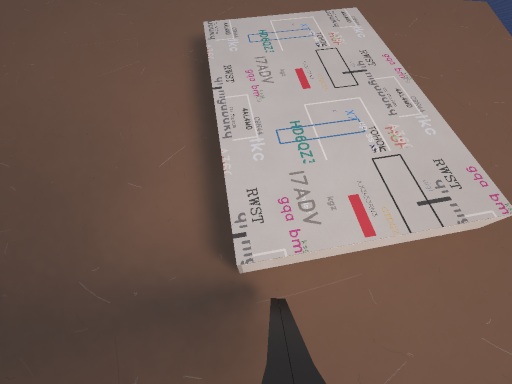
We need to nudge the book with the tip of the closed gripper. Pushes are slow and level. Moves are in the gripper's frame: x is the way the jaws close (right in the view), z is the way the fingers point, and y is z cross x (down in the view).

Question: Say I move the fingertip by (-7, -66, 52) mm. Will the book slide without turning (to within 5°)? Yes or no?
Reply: No
